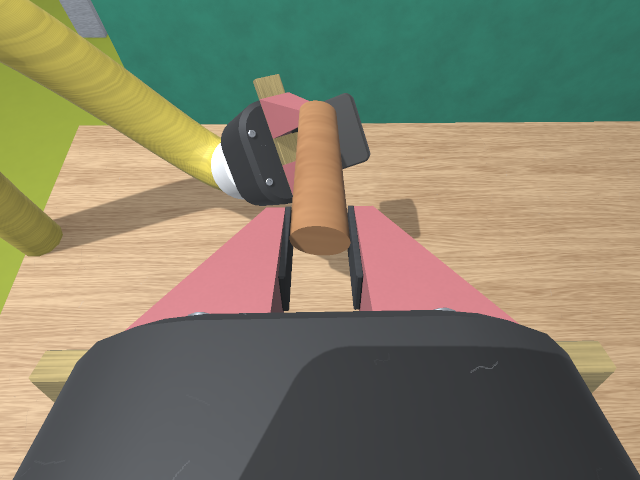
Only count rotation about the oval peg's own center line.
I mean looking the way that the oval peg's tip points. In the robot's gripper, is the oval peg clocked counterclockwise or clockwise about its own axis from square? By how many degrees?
Clockwise, 10 degrees

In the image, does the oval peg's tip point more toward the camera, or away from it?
Away

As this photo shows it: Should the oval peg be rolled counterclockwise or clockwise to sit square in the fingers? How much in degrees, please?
Counterclockwise, 10 degrees

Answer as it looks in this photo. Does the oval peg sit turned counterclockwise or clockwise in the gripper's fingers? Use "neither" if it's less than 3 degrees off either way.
Clockwise
